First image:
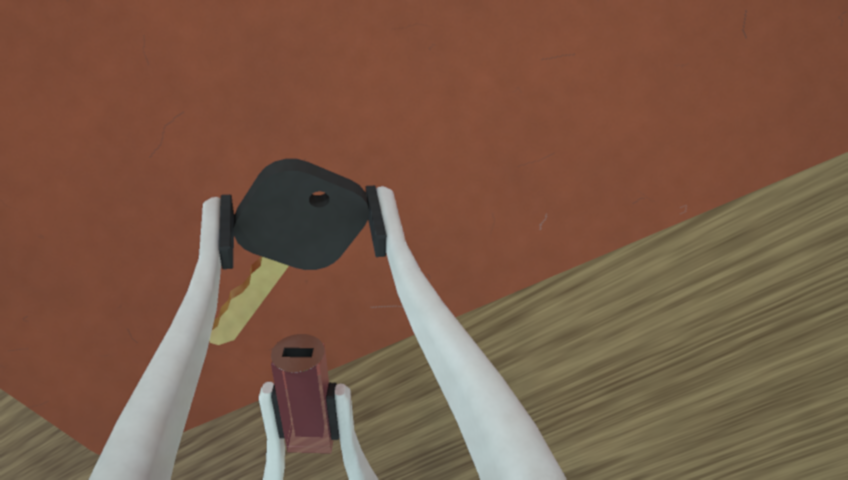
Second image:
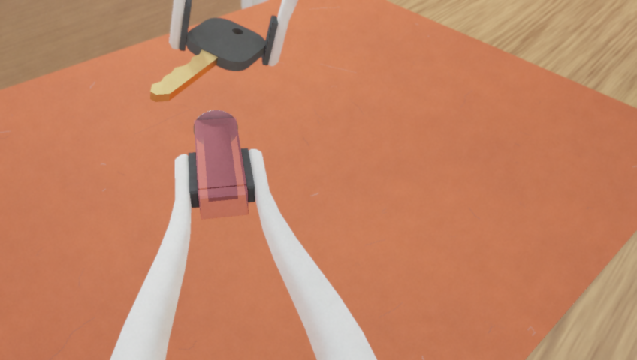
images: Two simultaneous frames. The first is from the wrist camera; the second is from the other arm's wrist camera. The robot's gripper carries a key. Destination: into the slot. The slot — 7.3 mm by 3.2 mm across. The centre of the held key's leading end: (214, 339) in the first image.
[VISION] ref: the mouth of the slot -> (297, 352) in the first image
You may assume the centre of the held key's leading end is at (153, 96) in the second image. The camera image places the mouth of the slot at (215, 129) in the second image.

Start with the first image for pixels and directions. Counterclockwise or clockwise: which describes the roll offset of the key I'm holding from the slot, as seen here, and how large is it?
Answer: Counterclockwise, 13.5°.
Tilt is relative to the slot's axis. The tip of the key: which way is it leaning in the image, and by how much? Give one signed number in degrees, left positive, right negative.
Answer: 32.7°
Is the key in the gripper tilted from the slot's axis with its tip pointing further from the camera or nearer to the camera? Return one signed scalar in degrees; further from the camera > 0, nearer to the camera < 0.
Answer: 12.4
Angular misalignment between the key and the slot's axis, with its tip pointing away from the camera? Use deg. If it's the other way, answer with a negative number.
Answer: 12.4
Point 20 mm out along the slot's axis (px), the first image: (288, 289)
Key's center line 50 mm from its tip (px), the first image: (323, 187)
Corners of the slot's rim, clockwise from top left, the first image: (284, 347), (314, 348), (311, 357), (281, 357)
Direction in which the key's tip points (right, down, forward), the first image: [-0.56, 0.66, 0.50]
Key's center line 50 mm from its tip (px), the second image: (239, 34)
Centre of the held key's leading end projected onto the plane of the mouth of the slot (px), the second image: (152, 115)
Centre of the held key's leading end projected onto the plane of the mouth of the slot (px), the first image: (222, 369)
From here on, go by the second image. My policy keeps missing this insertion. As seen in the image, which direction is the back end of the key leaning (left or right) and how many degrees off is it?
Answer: Right, 34.6 degrees
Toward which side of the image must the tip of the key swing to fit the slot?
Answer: Right
